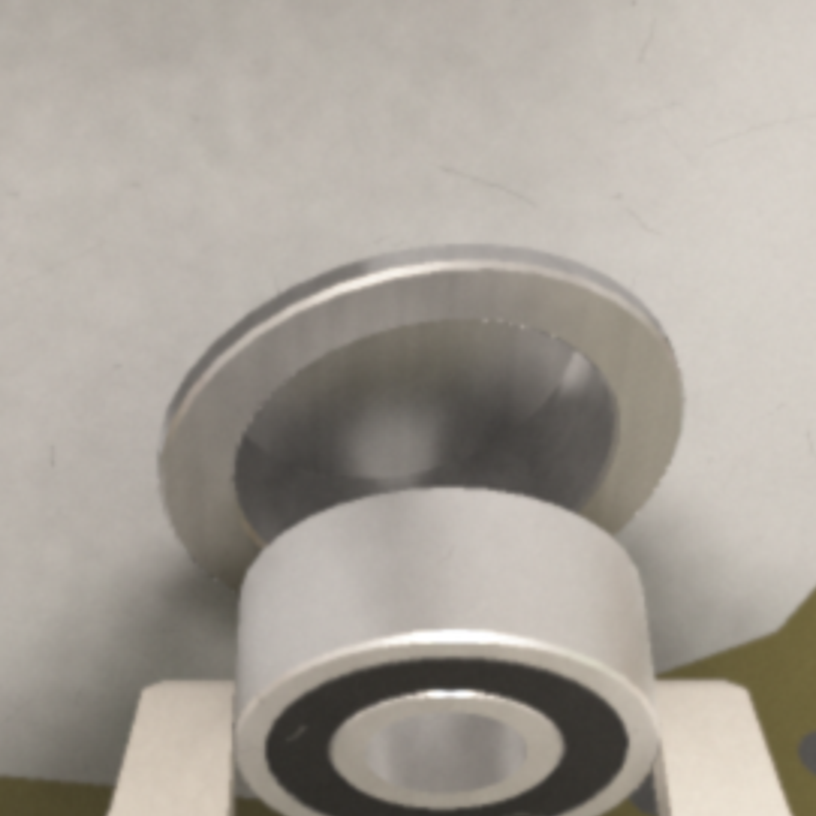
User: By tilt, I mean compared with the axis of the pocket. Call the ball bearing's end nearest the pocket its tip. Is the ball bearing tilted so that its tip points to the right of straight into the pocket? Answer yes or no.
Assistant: yes
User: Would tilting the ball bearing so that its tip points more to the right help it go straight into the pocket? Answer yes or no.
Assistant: no
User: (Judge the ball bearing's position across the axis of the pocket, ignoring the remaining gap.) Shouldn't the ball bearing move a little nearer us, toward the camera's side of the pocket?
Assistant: Yes
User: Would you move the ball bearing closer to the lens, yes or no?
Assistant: Yes
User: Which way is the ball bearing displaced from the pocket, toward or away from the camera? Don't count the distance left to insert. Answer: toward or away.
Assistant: away
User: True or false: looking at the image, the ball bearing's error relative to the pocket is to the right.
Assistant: False
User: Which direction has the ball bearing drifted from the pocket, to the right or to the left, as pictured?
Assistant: It has drifted to the left.
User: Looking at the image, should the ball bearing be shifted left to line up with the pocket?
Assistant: No
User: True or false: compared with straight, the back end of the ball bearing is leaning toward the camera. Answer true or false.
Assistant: false
